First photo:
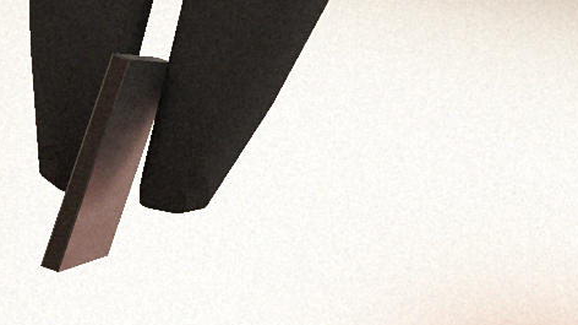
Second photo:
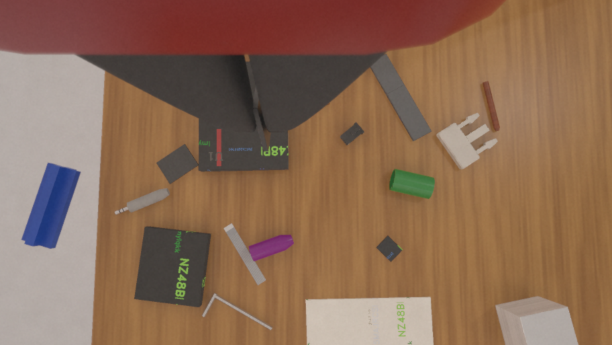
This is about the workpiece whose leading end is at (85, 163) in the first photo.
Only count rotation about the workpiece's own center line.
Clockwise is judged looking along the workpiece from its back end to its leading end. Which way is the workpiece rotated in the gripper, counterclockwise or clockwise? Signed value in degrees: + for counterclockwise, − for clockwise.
8
